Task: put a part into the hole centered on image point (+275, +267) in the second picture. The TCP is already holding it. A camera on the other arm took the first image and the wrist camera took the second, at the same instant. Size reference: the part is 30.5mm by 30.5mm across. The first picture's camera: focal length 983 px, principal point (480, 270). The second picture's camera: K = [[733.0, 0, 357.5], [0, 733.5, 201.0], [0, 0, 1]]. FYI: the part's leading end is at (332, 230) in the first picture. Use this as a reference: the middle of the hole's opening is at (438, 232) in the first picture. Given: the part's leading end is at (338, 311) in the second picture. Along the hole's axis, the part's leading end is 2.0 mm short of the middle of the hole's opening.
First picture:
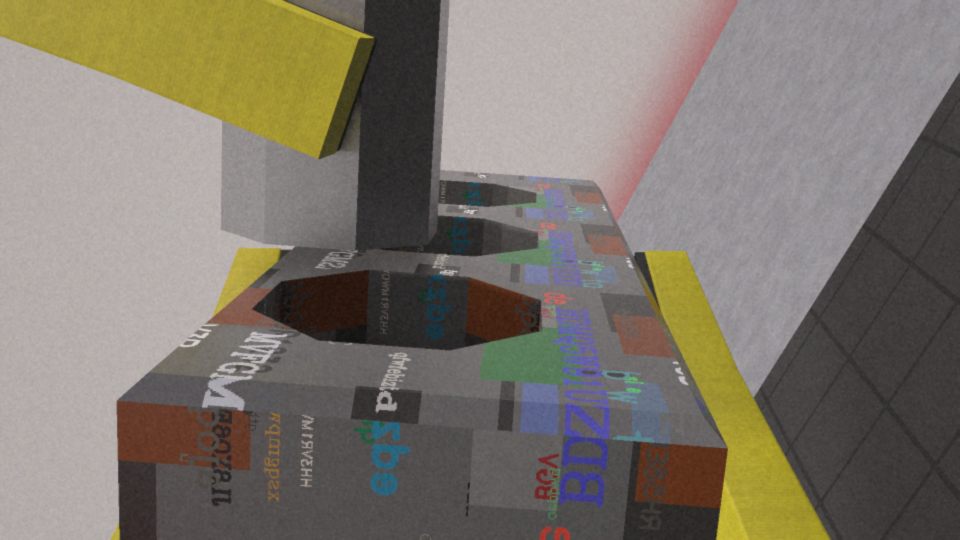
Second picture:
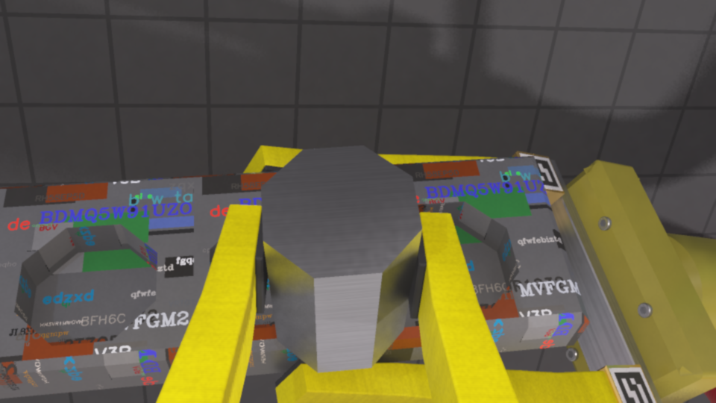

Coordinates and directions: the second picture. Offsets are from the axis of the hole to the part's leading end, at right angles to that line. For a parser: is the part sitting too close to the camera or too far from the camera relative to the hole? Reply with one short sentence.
It is too close to the camera.
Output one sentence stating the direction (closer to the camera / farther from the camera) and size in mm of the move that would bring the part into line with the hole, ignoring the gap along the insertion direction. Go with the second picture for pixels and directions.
Move it 13.6 mm farther from the camera.
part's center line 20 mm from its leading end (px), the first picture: (337, 97)
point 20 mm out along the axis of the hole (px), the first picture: (445, 111)
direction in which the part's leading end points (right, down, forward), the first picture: [-0.06, 0.98, 0.19]
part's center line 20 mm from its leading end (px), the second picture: (339, 270)
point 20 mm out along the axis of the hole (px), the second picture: (273, 224)
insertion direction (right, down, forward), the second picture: [-0.06, 0.58, 0.81]
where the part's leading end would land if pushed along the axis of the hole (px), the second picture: (338, 315)
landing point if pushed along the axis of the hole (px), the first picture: (332, 243)
